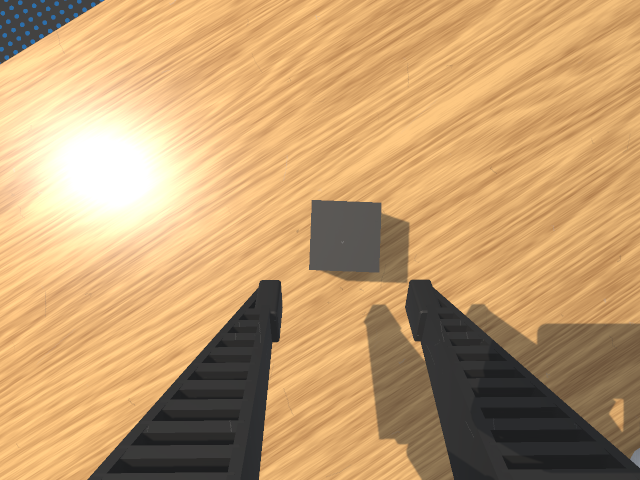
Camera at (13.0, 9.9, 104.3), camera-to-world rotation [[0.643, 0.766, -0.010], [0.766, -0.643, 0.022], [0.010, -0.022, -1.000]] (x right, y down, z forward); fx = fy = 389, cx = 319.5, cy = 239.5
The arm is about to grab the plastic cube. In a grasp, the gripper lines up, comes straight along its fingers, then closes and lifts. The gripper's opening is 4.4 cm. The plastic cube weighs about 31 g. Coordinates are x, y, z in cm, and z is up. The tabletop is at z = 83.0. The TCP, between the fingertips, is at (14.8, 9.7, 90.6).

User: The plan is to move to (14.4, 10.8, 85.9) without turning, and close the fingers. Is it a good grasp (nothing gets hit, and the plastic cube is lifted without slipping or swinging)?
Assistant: Yes

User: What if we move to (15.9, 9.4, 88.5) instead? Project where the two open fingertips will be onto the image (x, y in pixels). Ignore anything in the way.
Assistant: (298, 311) and (407, 311)

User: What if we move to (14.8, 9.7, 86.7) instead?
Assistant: (289, 284) and (386, 283)
